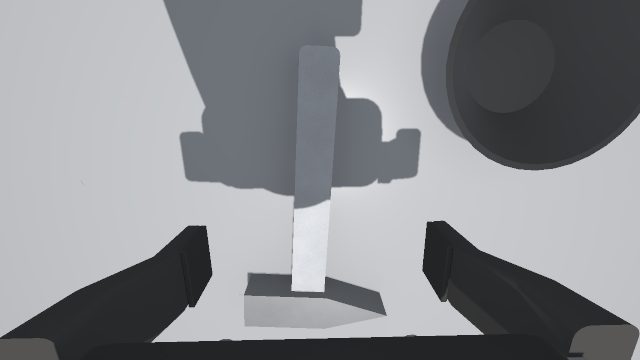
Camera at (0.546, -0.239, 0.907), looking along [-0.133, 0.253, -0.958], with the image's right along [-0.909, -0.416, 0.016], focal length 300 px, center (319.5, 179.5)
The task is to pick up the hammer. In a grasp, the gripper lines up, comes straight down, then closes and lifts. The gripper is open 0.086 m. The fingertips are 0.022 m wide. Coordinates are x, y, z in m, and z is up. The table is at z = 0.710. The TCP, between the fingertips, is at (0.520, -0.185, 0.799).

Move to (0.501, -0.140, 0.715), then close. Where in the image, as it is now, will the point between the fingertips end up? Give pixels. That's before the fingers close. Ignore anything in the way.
(314, 249)

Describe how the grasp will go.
It's held firmly, and lifts cleanly.
